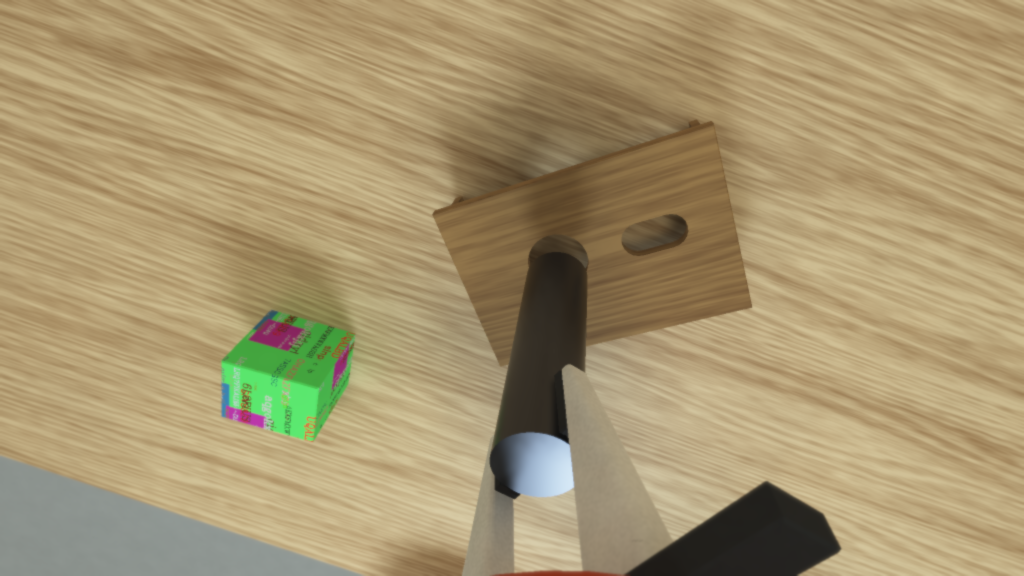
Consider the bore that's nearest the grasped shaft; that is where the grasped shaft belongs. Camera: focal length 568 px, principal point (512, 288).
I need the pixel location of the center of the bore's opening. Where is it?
(558, 262)

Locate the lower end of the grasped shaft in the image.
(557, 278)

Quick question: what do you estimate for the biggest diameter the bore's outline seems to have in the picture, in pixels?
60 px

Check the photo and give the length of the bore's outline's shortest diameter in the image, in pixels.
54 px

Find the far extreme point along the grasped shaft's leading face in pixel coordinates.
(554, 303)

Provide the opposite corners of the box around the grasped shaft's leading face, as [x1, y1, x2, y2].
[526, 252, 587, 303]

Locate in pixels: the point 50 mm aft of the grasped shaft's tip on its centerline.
(546, 372)

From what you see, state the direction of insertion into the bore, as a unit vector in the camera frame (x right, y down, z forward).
[0.12, -0.47, 0.88]

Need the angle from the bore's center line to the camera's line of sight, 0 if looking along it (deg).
26°

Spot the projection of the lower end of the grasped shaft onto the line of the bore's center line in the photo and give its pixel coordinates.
(555, 280)

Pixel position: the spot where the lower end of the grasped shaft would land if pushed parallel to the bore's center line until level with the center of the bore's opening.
(559, 260)

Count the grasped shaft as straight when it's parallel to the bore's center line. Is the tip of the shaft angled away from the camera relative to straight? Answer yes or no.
no

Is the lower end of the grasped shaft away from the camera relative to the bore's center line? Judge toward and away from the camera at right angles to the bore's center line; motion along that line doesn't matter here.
no

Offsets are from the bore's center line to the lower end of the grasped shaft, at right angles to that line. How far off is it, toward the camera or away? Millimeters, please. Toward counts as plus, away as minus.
+0.8 mm
